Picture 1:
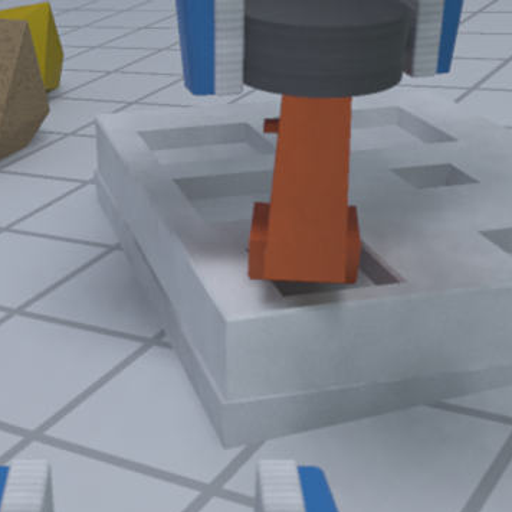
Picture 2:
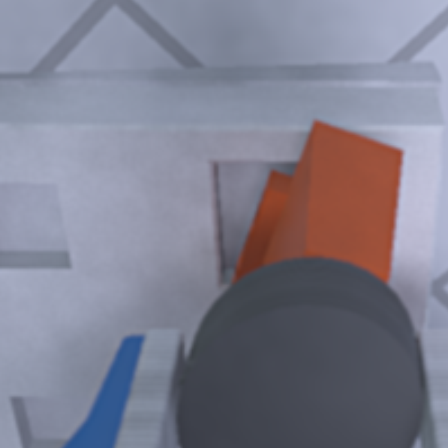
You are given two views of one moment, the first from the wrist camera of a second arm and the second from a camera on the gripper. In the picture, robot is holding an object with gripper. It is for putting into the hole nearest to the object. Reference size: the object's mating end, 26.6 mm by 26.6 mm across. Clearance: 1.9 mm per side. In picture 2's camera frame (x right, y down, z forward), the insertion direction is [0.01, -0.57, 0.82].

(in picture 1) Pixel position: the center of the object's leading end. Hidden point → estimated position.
(301, 261)
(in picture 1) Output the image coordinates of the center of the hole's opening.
(323, 264)
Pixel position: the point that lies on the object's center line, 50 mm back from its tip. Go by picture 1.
(317, 56)
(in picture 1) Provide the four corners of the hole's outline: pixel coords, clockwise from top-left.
(249, 249), (356, 238), (403, 281), (285, 295)
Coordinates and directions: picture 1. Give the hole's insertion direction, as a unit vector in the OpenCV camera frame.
[0.02, 0.85, 0.53]
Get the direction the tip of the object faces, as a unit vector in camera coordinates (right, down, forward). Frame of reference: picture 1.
[0.00, 0.84, 0.54]
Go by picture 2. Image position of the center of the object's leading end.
(310, 238)
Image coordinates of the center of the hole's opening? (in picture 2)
(287, 228)
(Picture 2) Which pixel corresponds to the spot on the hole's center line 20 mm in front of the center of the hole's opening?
(284, 278)
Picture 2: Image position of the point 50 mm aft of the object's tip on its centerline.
(300, 381)
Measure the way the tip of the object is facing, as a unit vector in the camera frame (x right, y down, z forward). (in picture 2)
[0.03, -0.55, 0.83]
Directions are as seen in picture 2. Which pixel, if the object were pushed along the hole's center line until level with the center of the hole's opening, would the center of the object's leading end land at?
(310, 237)
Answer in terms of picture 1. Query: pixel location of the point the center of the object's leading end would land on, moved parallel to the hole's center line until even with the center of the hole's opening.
(301, 263)
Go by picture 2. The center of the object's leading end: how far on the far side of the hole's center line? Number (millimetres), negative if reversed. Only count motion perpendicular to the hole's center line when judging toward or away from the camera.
2
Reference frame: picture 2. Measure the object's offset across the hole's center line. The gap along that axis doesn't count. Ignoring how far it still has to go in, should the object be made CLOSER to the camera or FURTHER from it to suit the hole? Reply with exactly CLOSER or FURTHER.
CLOSER
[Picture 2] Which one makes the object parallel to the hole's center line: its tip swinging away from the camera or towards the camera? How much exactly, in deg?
towards, 1°
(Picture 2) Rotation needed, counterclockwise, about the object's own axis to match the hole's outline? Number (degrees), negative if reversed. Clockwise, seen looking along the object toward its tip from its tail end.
20
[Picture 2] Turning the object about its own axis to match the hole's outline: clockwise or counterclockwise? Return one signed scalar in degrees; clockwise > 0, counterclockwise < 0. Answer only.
-20
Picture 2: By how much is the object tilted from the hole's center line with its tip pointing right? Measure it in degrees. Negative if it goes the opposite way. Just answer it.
1
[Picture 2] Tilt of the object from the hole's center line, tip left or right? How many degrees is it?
right, 1°
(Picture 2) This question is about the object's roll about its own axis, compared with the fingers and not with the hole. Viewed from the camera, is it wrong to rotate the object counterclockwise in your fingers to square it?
No
